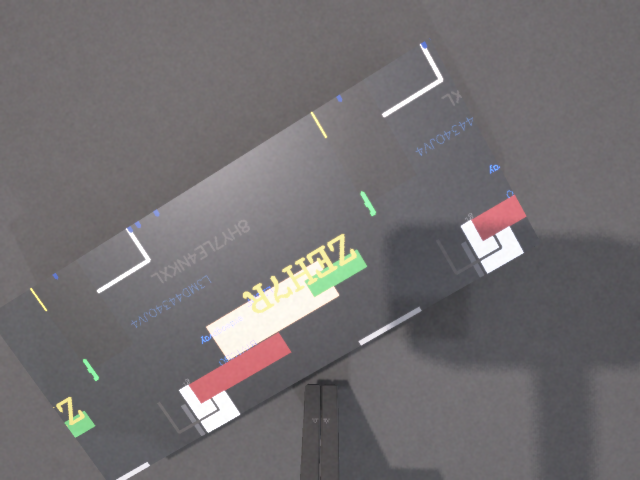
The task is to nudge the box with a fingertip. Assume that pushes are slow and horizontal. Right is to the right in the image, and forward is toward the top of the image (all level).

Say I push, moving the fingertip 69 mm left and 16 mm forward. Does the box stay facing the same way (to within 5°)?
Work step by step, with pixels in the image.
The push goes from (321, 398) to (88, 347).
In the image, it goes mostly left.
The center of mass is at (264, 271). Projected to the push's height, it's at (267, 266).
The push's line passes below the center of mass.
Pushing left, below the center of mass, turns it clockwise.
Answer: No
